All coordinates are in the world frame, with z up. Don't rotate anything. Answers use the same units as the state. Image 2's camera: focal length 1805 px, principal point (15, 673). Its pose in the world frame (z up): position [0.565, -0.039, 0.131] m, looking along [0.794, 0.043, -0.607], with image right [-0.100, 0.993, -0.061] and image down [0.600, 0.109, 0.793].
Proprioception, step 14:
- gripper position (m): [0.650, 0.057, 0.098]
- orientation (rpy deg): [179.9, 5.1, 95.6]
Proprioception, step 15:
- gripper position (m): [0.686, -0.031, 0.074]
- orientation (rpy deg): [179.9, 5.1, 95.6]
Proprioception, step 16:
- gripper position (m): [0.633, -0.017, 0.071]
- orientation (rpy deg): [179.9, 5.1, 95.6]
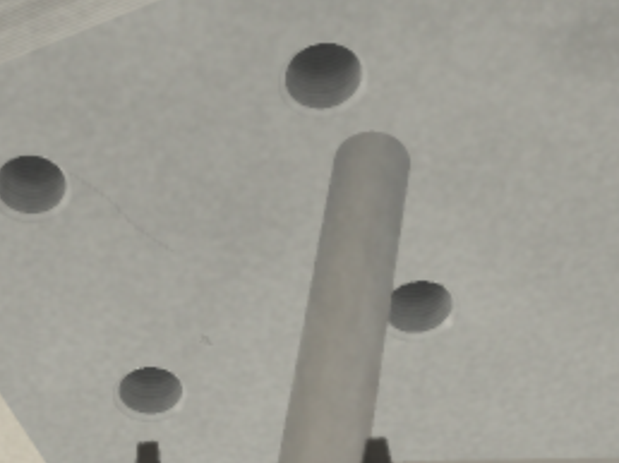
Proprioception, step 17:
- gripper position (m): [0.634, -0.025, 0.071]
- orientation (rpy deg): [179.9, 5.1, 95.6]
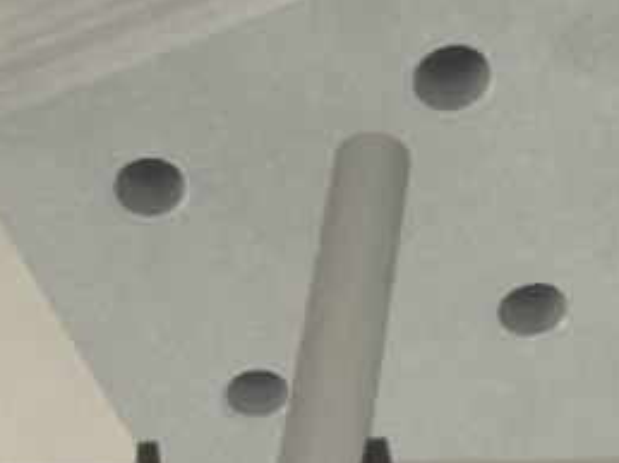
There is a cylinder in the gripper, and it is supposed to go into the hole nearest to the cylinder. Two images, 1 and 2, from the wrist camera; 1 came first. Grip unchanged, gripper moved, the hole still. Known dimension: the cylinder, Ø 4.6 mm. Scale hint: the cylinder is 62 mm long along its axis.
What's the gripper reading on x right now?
0.634 m
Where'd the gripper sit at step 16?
[0.633, -0.017, 0.071]
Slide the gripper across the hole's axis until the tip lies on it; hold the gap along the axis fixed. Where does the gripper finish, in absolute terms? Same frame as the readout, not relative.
[0.634, -0.019, 0.071]
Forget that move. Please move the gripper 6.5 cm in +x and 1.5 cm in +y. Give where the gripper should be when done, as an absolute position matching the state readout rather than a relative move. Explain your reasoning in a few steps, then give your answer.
Now at [0.634, -0.025, 0.071]
Move by [0.065, 0.015, 0.000]
x: 0.634 + 0.065 = 0.699
y: -0.025 + 0.015 = -0.010
z: 0.071 + 0.000 = 0.071
=> [0.699, -0.010, 0.071]
